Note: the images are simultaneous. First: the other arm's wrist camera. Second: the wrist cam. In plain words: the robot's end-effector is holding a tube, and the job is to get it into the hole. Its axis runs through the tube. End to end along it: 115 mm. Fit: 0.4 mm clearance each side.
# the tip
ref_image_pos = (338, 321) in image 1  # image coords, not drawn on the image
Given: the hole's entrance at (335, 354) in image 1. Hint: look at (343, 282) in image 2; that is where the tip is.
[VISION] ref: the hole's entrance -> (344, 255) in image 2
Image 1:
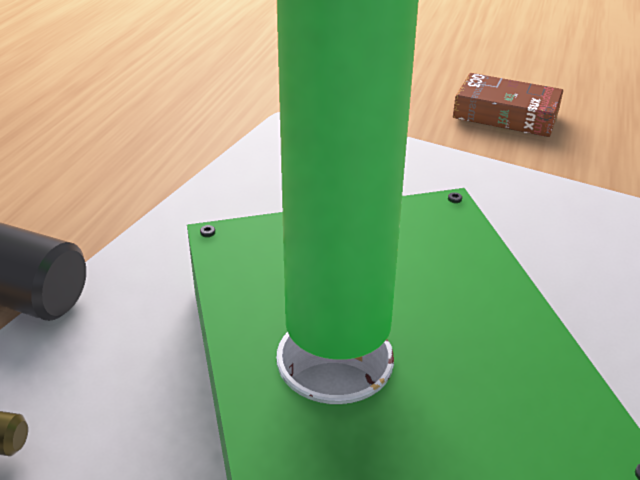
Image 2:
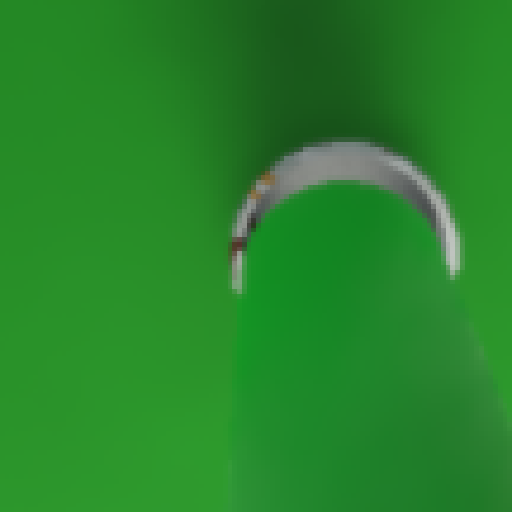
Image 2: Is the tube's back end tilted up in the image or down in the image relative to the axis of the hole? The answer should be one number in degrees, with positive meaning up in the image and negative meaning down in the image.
-1
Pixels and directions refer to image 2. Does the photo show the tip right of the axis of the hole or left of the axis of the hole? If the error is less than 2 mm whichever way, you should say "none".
none
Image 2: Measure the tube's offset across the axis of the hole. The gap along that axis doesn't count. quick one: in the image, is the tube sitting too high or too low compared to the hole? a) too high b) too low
b
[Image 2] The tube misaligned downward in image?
Yes
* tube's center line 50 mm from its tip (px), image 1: (343, 123)
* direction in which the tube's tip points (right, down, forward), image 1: [-0.01, 0.81, 0.59]
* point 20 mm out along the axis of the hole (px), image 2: (351, 294)
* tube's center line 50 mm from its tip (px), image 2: (365, 417)
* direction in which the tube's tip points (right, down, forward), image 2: [-0.06, -0.19, 0.98]
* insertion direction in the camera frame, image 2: [-0.06, -0.17, 0.98]
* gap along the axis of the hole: 9.4 mm
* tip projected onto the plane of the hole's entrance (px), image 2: (340, 264)
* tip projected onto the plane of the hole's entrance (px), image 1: (337, 350)
